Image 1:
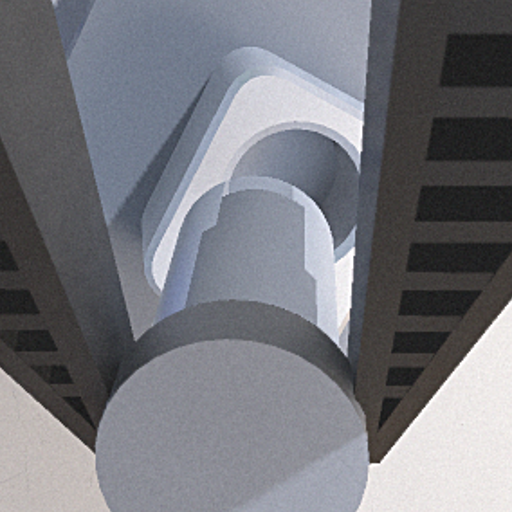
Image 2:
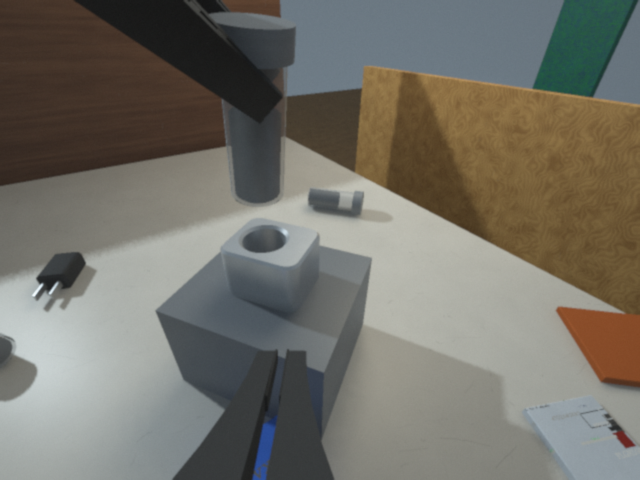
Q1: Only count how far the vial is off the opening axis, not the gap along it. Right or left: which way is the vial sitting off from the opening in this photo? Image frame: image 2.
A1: left
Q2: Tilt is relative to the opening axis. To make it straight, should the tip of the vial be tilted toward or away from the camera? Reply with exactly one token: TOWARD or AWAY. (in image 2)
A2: TOWARD
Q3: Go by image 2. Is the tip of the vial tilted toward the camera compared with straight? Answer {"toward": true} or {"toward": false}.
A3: {"toward": false}
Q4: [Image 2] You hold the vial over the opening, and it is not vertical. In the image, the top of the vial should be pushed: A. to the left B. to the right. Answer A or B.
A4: A
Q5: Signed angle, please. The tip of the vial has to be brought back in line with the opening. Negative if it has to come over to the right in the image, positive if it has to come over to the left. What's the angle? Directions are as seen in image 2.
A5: -3°
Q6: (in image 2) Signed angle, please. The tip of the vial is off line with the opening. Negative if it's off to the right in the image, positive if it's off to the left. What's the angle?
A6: 3°
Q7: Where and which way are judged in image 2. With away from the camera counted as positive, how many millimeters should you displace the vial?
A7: 11.6 mm
